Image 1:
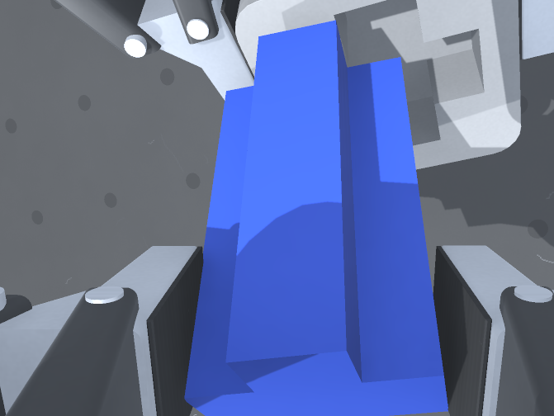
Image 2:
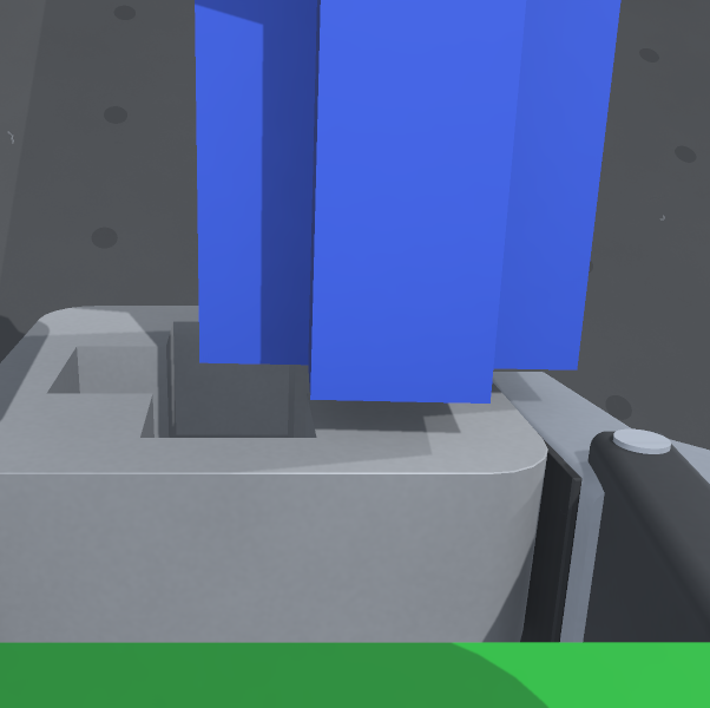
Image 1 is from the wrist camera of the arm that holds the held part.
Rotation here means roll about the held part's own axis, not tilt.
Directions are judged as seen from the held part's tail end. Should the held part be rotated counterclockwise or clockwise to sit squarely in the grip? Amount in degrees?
13° clockwise
